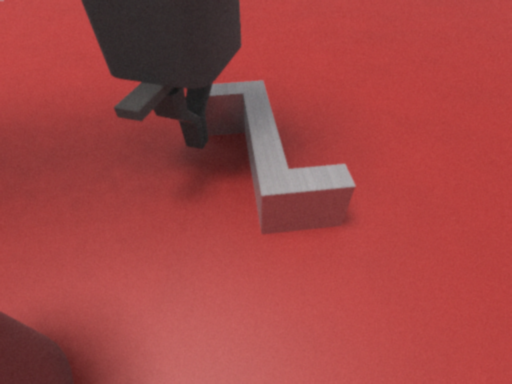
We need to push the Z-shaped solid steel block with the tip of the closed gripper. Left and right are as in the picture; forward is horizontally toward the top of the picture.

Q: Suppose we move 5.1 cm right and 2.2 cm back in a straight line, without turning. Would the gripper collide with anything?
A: Yes
